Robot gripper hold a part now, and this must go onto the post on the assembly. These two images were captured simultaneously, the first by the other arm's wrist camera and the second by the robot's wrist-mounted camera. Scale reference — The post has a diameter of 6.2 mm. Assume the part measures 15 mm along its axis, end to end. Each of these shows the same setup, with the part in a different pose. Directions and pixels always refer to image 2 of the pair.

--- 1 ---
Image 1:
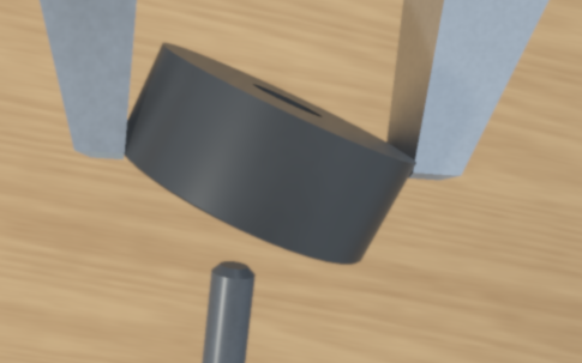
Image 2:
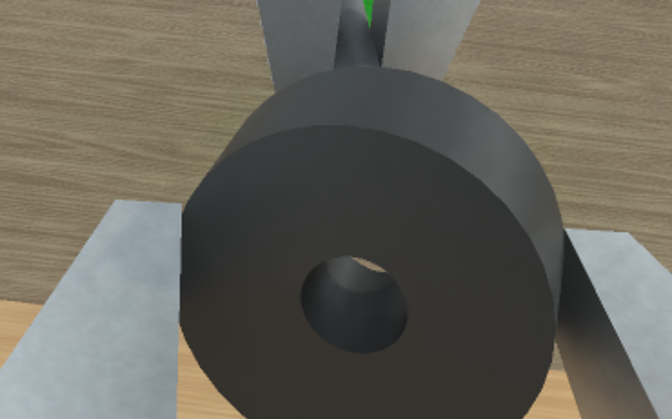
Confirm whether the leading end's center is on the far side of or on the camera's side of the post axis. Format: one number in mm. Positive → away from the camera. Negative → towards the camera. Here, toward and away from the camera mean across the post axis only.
2
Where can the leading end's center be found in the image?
(383, 229)
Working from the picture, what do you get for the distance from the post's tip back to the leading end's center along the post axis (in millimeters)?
9 mm

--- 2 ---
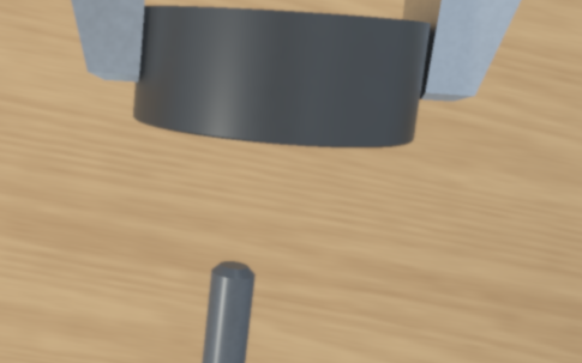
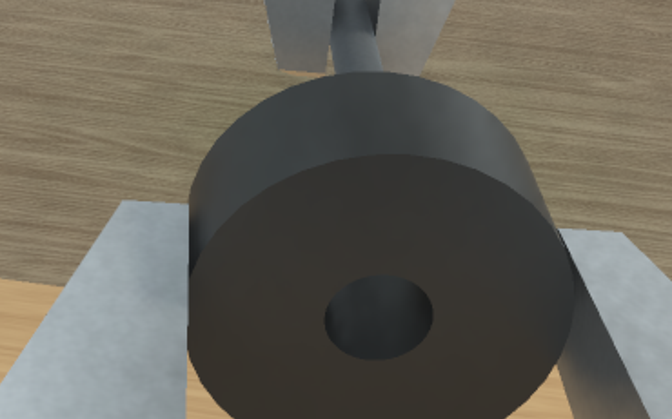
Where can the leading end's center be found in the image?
(360, 221)
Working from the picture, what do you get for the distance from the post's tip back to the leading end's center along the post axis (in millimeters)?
20 mm
